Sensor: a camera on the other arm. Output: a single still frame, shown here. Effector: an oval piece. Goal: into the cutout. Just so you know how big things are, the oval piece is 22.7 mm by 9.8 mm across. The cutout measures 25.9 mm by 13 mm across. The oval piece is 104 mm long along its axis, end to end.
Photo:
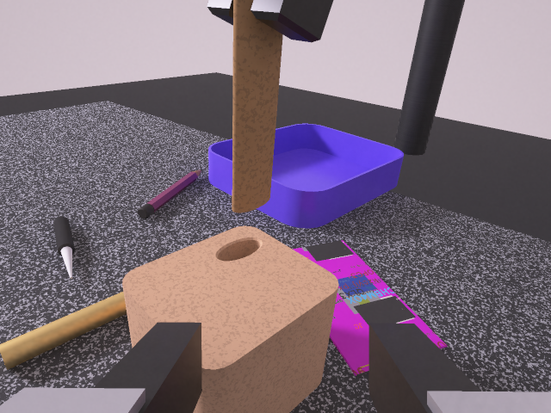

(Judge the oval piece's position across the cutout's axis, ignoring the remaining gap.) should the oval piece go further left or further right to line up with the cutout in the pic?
further left
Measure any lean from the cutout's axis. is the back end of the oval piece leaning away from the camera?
no
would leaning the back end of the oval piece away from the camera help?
yes
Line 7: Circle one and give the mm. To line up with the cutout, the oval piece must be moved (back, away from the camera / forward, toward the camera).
Forward, toward the camera, 4 mm
